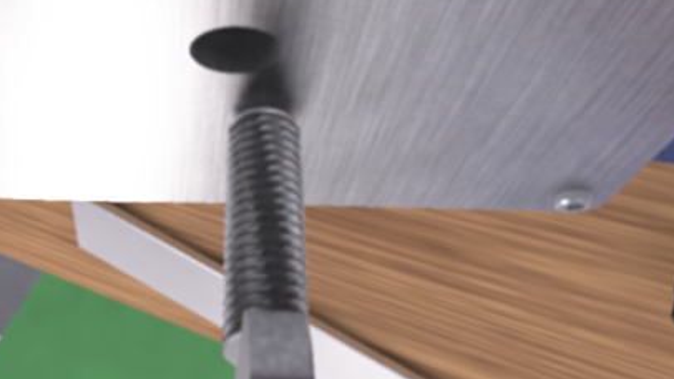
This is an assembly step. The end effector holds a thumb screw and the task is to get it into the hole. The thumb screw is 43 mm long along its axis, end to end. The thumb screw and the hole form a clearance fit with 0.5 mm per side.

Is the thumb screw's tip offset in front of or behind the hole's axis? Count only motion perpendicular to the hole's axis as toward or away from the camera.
behind
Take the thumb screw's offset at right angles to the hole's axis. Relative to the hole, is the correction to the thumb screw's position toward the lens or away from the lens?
Toward the lens
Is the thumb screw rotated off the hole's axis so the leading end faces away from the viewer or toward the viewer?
away
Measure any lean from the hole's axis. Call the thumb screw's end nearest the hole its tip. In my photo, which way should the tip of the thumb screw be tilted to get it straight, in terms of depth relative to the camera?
Toward the camera
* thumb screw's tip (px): (263, 129)
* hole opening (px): (235, 51)
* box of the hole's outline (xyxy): [188, 26, 282, 74]
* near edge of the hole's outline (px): (234, 26)
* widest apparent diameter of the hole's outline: 94 px
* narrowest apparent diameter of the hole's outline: 48 px
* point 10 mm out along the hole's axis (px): (234, 147)
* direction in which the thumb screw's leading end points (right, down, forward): [0.00, -0.70, 0.72]
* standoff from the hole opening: 1.0 mm
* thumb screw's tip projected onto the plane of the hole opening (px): (263, 120)
